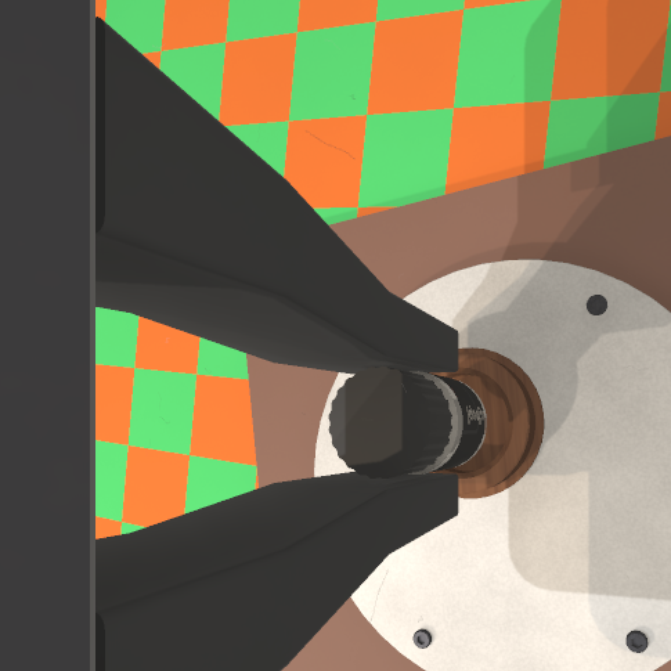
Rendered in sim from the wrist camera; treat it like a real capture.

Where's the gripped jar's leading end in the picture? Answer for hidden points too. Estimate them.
(445, 423)
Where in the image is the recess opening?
(458, 423)
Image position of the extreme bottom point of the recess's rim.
(458, 473)
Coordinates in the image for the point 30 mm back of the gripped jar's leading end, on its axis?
(395, 422)
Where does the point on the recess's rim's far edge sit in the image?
(411, 423)
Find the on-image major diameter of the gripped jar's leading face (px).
72 px
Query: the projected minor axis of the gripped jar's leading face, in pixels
68 px
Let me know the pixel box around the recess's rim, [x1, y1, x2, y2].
[411, 373, 507, 473]
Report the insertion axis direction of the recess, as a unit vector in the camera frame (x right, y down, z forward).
[0.35, 0.00, 0.94]
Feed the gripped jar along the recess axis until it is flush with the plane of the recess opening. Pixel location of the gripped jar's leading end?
(452, 423)
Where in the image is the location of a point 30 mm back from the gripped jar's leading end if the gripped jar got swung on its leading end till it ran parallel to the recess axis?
(395, 423)
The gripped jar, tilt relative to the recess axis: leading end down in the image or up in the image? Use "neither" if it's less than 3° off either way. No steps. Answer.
neither
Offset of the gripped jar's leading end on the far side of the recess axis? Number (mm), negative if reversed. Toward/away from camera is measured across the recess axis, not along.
+1.6
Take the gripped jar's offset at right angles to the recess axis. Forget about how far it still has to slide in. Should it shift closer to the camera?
Yes
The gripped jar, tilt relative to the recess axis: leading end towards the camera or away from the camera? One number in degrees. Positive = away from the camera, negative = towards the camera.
0
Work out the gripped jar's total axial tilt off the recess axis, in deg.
0°
